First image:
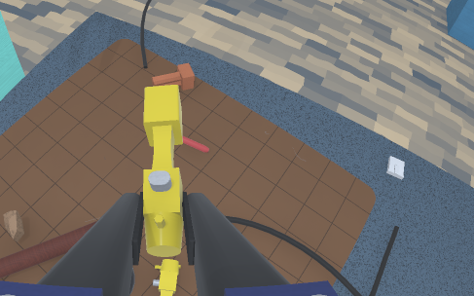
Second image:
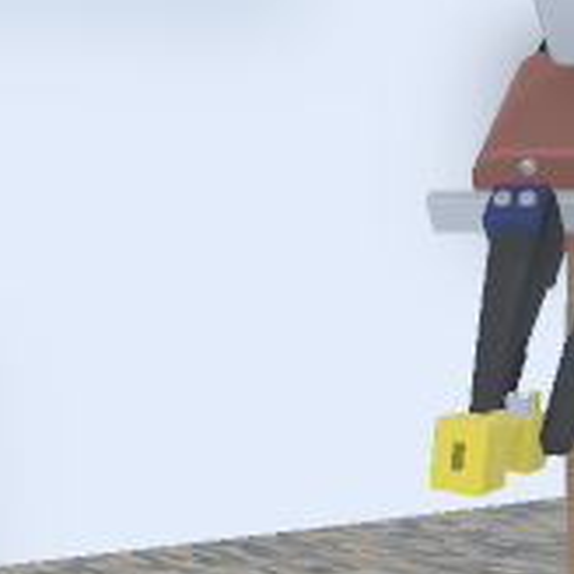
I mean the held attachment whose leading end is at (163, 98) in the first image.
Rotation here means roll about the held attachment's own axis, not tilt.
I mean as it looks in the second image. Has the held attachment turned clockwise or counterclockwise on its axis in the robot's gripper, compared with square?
clockwise
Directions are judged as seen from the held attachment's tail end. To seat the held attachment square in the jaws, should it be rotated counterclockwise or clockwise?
clockwise
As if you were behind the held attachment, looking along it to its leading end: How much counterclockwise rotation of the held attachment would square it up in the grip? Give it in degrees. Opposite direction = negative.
-7
